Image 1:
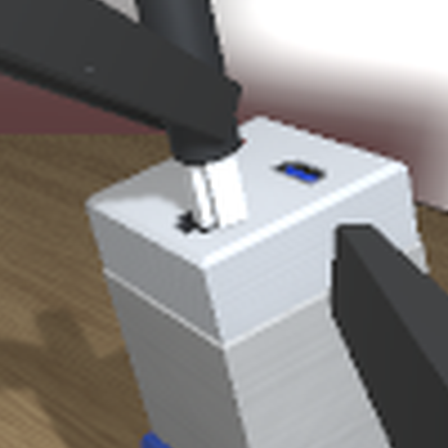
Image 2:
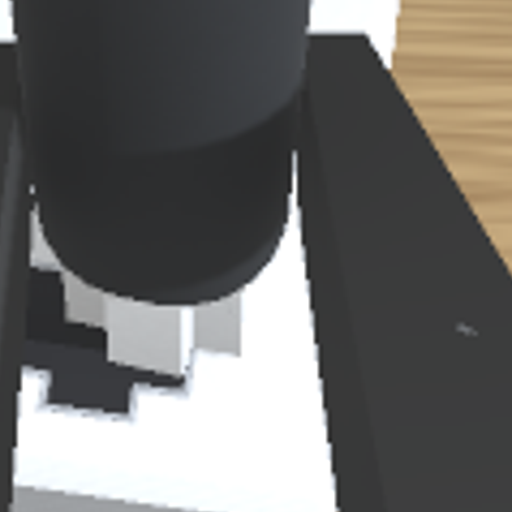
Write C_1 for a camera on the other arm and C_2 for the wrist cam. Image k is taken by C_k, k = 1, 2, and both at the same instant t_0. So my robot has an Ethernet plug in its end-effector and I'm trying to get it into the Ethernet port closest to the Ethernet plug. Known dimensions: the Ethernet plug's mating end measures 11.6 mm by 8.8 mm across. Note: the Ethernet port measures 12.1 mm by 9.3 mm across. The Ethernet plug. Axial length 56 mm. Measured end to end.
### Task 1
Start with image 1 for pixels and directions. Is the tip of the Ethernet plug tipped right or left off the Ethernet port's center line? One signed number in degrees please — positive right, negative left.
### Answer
-0.9
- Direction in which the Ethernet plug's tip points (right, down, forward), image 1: [0.26, 0.87, 0.42]
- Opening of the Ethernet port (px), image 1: [203, 219]
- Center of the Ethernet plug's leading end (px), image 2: [164, 294]
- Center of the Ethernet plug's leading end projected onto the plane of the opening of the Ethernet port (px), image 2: [164, 296]
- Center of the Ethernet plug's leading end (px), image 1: [222, 216]
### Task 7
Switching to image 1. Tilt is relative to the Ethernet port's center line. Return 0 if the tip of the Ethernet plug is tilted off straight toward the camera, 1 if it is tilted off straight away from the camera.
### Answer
0
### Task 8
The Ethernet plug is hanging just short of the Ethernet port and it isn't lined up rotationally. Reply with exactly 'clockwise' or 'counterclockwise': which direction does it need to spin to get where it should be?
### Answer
counterclockwise
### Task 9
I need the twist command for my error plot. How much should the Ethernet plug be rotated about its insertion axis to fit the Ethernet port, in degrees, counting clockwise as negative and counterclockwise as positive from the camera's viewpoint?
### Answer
4.9°
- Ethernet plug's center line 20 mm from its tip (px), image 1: [202, 130]
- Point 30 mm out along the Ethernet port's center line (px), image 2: [100, 143]
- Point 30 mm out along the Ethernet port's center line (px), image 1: [169, 91]
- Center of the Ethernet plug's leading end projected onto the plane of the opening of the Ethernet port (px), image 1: [223, 218]
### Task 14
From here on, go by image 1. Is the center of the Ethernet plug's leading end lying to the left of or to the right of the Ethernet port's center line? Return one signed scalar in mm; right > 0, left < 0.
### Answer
4.2
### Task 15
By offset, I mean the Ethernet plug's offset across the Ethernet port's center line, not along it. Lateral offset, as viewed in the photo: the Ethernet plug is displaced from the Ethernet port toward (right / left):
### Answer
Right
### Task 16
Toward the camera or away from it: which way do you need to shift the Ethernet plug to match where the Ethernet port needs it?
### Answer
Away
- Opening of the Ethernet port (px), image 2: [100, 327]
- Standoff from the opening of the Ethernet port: 0.4 mm
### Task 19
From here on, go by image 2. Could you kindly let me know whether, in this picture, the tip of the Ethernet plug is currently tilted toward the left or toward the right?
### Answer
The tip is tilted toward the right.
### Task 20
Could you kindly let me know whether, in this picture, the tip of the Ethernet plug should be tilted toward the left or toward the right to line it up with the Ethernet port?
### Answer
The tip should be tilted toward the left.
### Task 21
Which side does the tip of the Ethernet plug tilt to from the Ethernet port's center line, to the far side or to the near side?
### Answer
Near side
